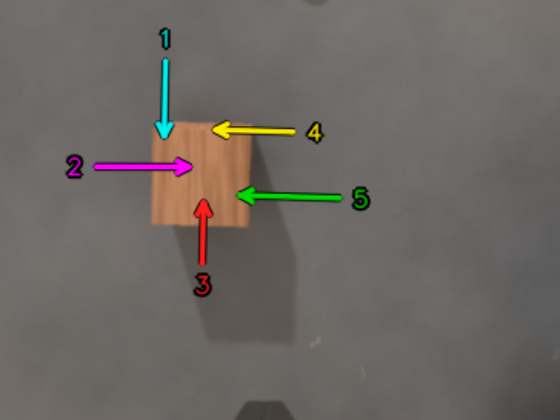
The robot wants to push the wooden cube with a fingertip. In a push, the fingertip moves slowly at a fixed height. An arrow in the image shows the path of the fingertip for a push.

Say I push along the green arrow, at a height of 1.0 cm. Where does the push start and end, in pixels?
From [339, 198] to [240, 195]

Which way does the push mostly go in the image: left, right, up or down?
left

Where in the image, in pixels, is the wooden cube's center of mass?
[205, 170]

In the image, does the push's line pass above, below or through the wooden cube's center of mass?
Below it

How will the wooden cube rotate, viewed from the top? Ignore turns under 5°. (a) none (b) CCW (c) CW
c
